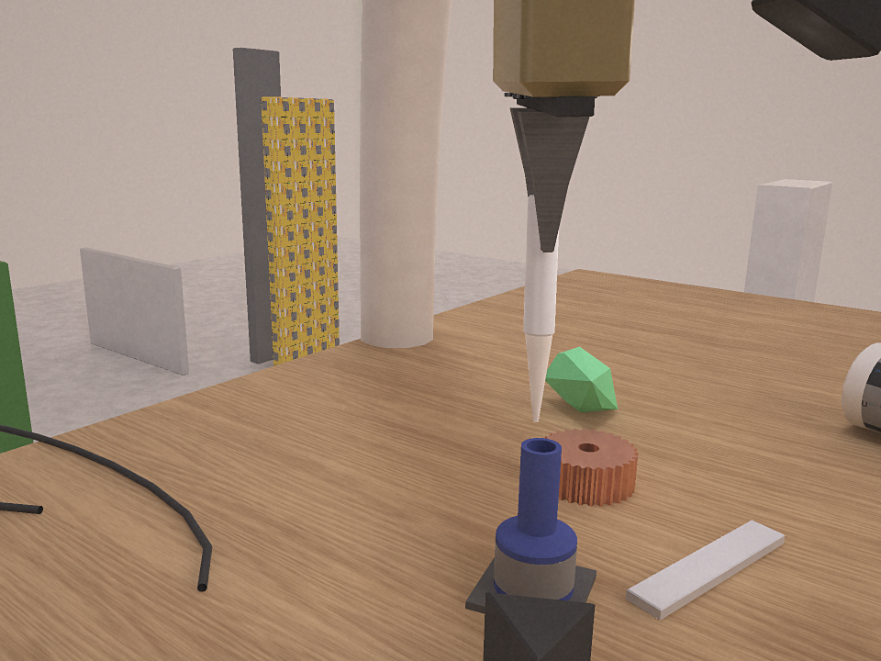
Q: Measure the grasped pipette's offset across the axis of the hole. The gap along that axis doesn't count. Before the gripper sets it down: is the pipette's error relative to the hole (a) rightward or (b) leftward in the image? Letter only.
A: b
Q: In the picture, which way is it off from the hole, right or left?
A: left
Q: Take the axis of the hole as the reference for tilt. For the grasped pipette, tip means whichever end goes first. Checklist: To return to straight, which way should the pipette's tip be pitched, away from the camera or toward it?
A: The tip should be pitched 6° away from the camera.
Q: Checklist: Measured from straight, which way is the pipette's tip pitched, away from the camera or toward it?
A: The tip is pitched 6° toward the camera.
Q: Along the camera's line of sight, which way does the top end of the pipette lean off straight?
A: Away from the camera
